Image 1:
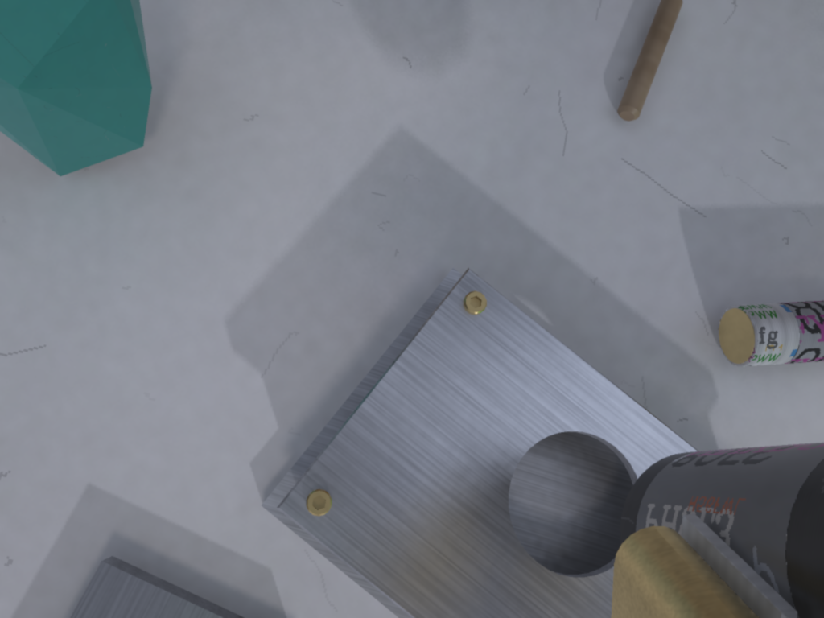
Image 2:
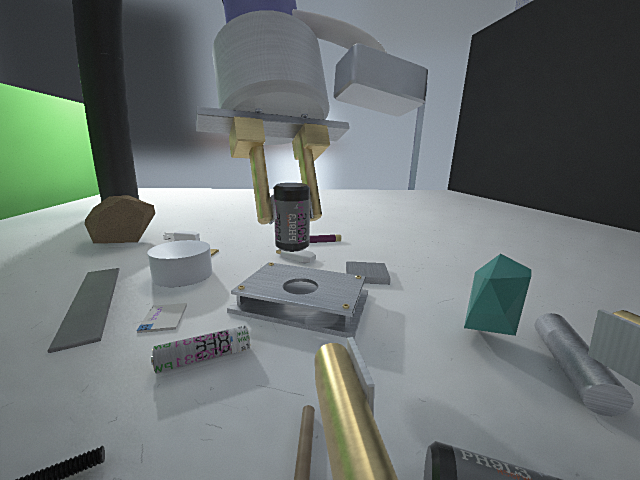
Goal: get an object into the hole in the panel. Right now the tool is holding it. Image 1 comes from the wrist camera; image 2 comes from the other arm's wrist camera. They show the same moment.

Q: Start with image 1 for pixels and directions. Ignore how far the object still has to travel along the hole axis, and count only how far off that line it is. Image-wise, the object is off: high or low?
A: Low
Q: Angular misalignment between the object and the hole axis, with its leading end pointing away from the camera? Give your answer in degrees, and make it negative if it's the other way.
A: -1
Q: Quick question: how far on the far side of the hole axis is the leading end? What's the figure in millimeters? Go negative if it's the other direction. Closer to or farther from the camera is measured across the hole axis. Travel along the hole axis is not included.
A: +6.0
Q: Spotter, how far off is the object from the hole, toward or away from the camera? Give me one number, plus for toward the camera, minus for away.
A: -6.0 mm
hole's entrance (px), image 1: x=576, y=502
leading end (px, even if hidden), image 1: x=692, y=538
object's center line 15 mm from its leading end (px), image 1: x=759, y=548
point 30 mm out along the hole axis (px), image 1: x=651, y=515
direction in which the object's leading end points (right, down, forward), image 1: [-0.16, 0.25, 0.96]
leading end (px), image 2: x=292, y=246
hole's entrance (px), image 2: x=300, y=285
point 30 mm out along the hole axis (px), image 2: x=300, y=249
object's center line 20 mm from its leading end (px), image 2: x=292, y=220
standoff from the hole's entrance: 31.5 mm
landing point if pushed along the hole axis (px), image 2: x=292, y=285
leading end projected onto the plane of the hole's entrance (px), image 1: x=604, y=519
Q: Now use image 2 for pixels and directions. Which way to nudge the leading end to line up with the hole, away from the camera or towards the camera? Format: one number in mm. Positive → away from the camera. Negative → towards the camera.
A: -1.5
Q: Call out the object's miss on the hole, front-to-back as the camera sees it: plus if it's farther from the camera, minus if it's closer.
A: +1.5 mm
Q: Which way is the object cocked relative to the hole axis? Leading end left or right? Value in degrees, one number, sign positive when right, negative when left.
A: +1
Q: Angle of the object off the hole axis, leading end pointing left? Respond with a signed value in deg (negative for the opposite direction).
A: -1
